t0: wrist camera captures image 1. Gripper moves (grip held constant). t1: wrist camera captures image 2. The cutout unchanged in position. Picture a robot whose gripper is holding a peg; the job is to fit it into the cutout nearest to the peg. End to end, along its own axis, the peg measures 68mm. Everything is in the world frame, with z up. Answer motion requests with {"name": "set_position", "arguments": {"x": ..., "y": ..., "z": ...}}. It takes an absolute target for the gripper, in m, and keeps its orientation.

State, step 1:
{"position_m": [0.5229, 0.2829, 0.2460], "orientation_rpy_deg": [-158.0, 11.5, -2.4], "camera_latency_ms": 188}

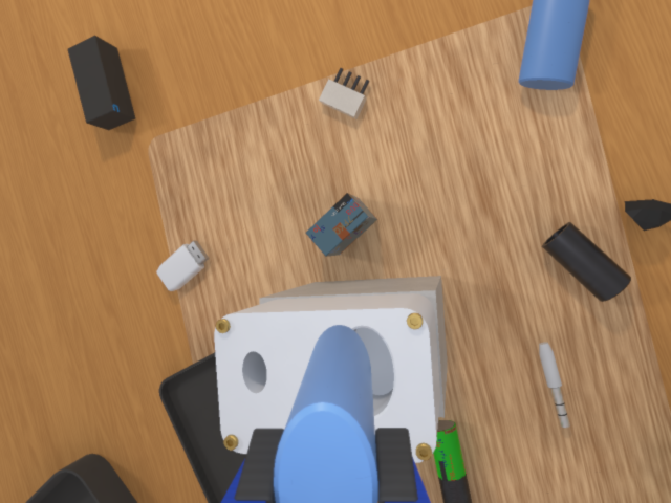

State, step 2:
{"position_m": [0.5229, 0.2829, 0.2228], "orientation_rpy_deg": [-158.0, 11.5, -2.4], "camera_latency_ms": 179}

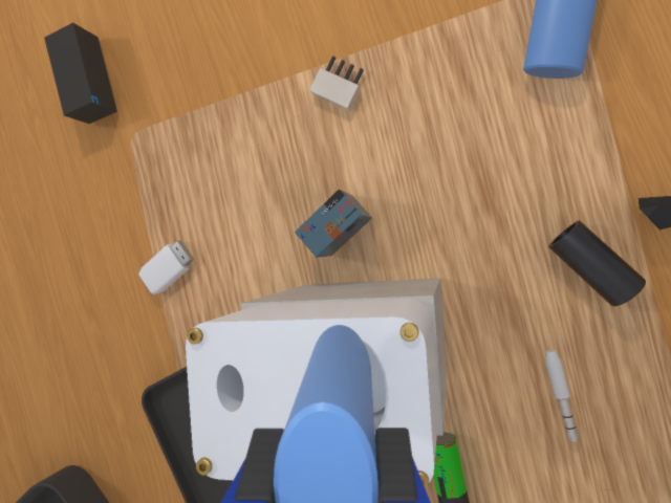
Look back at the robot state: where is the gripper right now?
[0.5229, 0.2829, 0.2228]
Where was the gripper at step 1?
[0.5229, 0.2829, 0.2460]
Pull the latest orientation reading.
[-158.0, 11.5, -2.4]
